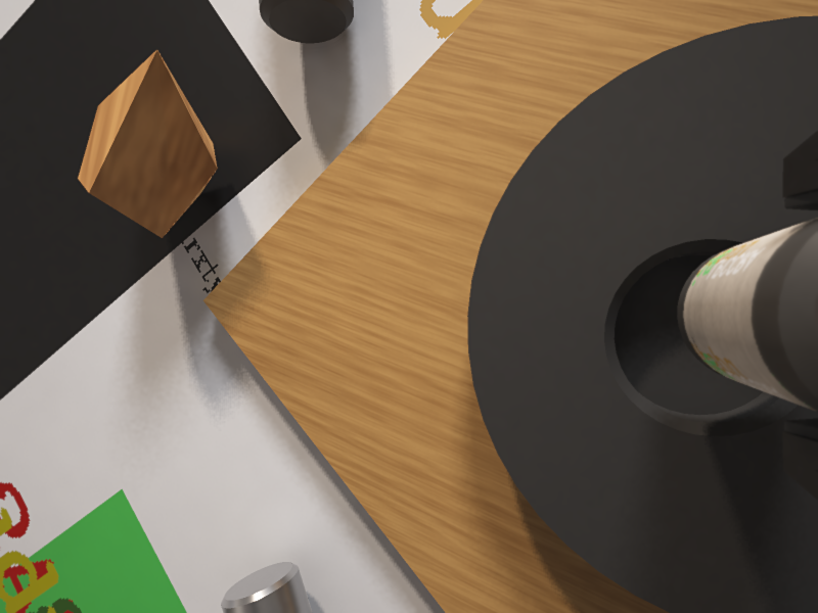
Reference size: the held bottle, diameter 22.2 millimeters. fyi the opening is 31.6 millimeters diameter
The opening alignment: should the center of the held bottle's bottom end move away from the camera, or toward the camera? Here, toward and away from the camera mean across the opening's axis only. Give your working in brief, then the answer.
Leading end at [748, 313], opening at [709, 337]
Gap along the axis ≈ 7.1 mm
Pushed straight in, it lands at [733, 313]
Its miss has a component of 20.5 px away from the camera
Scale that way ≈ 6.3 px/mm
Offset = 20.5 / 6.3 = 3.3 mm
So: toward
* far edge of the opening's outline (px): [812, 349]
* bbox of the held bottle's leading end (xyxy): [687, 258, 813, 368]
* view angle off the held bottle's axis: 18°
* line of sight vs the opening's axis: 16°
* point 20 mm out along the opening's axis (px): [752, 346]
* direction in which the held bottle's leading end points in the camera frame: [0.27, 0.01, 0.96]
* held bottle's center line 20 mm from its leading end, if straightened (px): [809, 315]
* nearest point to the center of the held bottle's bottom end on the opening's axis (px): [722, 340]
